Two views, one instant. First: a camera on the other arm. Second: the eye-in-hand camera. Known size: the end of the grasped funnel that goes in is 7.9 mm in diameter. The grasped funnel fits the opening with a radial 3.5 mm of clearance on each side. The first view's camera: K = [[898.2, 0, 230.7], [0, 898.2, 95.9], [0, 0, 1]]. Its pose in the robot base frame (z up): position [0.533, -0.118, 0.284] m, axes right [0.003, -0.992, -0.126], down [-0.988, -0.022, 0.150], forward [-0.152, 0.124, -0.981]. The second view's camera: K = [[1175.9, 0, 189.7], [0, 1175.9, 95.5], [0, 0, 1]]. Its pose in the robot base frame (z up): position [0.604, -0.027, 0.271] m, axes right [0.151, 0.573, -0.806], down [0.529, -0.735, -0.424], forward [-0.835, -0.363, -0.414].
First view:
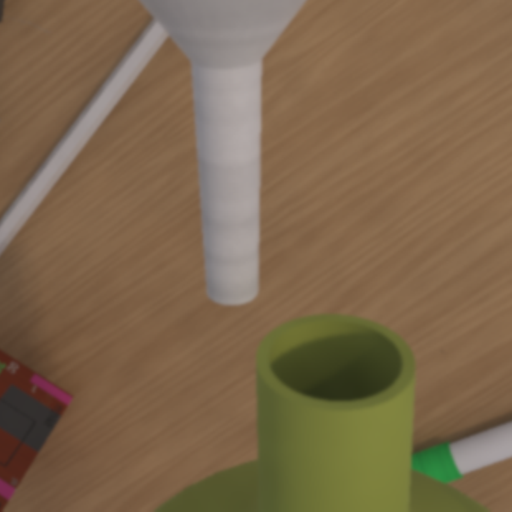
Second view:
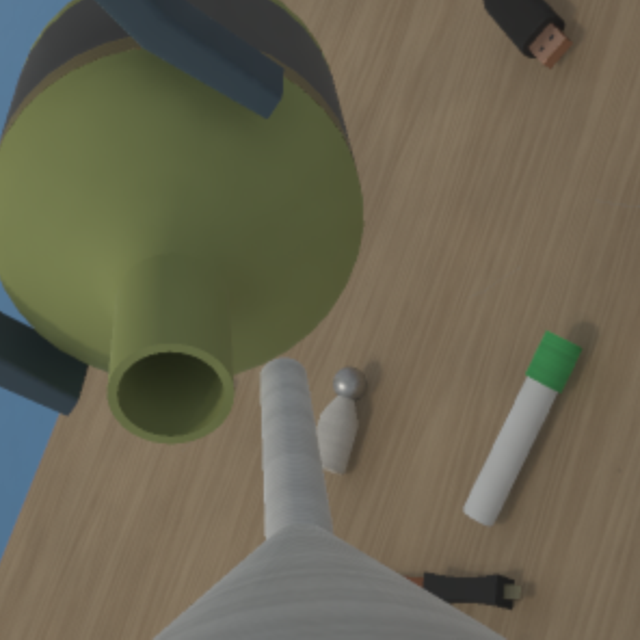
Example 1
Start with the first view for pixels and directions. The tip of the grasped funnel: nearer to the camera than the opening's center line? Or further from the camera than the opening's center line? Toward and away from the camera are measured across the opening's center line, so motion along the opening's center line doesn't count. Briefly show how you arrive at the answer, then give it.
The first view: tip at [232, 290], opening at [334, 358]
The second view: tip at [283, 376], opening at [170, 394]
Let g be the gap along the axis, d the offset away from the first view's camera, and s the offset to the right in the first view
s ≈ -11.8 mm
In the first view it looks 7.3 mm out along the axis: 0.81 g + 0.58 d + 0.04 s = 7.3
In the second view it looks 15.1 mm across the axis (right is positive): 0.87 d - 0.49 s = 15.1
Solving: g = 1.9 mm, d = 10.7 mm
Answer: further
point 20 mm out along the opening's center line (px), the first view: [337, 194]
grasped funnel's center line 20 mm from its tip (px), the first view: [228, 139]
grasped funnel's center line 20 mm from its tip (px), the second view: [294, 485]
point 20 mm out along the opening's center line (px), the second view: [168, 503]
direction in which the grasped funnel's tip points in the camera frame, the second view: [0.01, -0.44, 0.90]
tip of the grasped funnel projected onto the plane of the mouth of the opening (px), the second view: [282, 367]
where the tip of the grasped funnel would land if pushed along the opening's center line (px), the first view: [232, 304]
